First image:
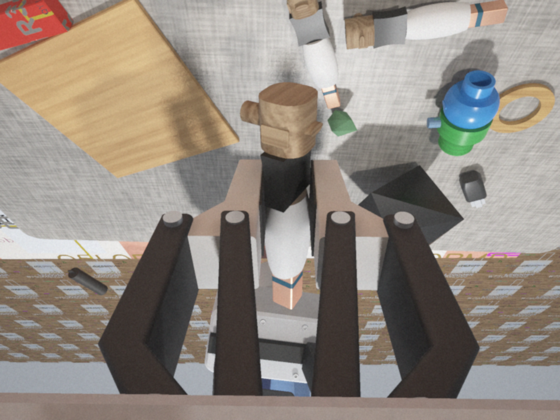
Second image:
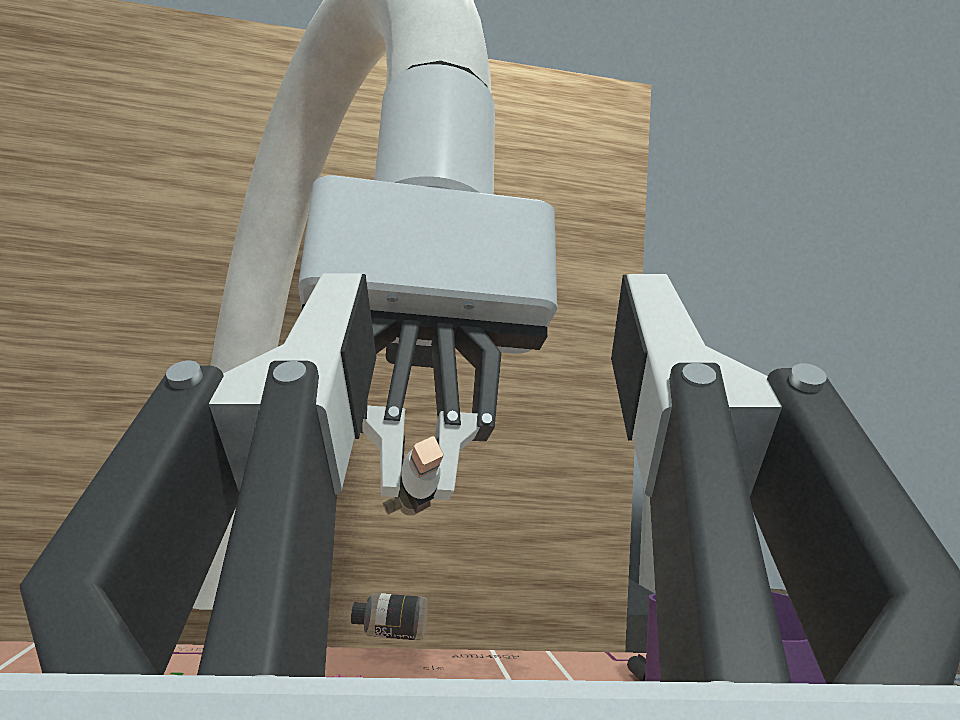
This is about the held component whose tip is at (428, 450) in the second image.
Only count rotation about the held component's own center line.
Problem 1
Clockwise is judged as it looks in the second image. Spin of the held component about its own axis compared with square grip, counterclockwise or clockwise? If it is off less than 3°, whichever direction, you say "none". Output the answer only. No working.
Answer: counterclockwise
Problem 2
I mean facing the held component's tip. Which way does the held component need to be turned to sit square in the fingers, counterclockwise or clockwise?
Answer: clockwise
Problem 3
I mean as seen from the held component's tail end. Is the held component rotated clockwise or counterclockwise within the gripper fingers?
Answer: clockwise
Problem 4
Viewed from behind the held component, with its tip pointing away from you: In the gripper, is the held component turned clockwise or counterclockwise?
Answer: clockwise
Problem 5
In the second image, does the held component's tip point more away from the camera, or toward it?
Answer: toward
